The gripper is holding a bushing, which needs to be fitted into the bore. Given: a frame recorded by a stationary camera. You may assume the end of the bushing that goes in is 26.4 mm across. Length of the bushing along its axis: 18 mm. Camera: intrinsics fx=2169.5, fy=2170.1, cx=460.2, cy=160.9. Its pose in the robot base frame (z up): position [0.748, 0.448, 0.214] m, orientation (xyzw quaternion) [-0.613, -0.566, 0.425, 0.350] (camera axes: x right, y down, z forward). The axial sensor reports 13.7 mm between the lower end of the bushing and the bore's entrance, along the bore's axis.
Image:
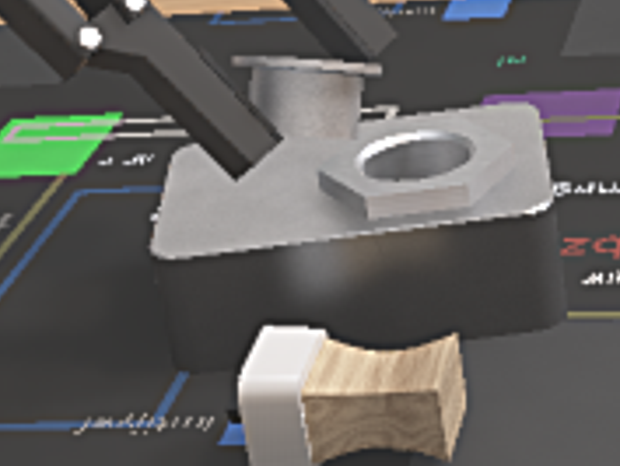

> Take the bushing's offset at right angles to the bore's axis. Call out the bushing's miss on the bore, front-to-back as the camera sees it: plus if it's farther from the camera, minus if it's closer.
-9.8 mm

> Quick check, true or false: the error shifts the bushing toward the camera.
True

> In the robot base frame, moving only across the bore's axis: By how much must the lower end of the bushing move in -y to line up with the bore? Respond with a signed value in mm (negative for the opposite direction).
-24.9

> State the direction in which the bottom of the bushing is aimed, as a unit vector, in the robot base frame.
[0.38, -0.18, -0.91]

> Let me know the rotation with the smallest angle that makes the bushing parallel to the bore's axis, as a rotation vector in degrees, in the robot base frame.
[11, 22, 0]

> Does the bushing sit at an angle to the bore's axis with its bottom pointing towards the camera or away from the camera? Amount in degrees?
towards, 22°

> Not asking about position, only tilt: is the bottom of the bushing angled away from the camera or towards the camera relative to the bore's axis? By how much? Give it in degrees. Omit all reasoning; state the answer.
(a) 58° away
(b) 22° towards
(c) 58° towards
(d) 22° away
b

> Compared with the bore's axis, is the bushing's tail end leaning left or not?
no

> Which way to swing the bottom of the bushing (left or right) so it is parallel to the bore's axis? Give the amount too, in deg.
right, 13°

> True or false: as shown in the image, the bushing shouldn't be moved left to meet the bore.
True

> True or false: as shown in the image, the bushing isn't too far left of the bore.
False

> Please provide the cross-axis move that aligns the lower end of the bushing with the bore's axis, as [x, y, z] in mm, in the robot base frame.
[-12.5, 24.9, 0.0]

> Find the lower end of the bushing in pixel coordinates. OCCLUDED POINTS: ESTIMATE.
(303, 135)

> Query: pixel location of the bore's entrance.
(415, 155)

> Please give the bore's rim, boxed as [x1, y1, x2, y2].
[361, 133, 469, 178]

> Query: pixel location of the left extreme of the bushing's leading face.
(247, 132)

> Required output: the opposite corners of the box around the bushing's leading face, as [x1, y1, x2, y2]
[248, 132, 358, 139]

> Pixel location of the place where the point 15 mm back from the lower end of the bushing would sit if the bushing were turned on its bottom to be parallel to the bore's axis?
(293, 77)

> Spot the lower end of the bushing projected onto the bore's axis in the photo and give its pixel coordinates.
(407, 104)

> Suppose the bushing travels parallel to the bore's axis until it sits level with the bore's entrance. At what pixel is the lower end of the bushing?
(311, 187)

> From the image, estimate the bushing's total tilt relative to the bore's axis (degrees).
25°
